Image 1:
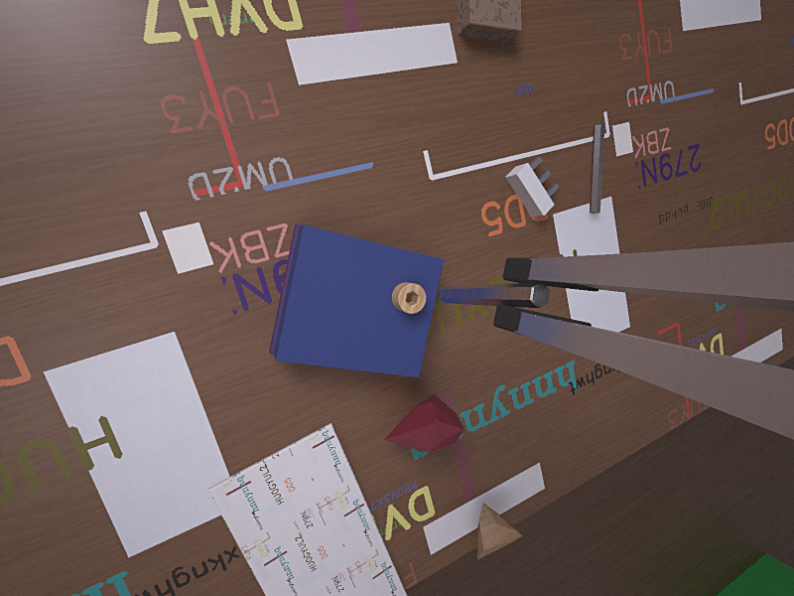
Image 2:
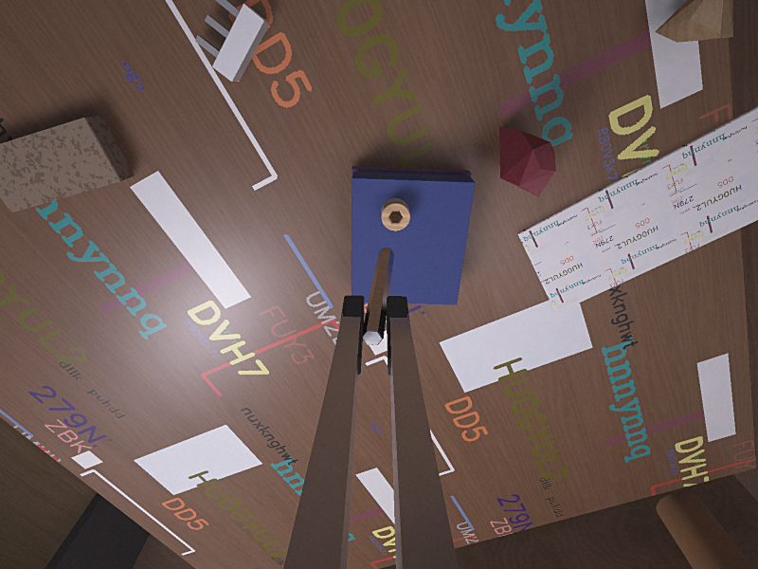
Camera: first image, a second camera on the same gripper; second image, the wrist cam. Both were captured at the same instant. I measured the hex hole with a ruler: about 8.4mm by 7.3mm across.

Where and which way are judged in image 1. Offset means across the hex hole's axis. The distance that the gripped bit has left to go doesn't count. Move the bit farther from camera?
Yes
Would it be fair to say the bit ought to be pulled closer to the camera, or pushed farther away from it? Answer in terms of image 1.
pushed
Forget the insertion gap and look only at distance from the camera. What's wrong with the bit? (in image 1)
Too close to the camera.
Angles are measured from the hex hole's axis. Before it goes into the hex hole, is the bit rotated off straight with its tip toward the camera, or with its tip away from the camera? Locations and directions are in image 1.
It's rotated with its tip away from the camera.
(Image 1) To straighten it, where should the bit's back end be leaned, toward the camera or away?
It should be leaned away from the camera.
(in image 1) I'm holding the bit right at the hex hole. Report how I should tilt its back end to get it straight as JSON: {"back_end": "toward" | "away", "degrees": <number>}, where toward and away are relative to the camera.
{"back_end": "away", "degrees": 4}
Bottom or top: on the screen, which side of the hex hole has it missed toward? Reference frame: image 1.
top
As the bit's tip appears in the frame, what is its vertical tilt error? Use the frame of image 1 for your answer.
Tip tilted down
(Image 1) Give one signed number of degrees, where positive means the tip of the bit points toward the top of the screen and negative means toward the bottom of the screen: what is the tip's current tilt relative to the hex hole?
-5
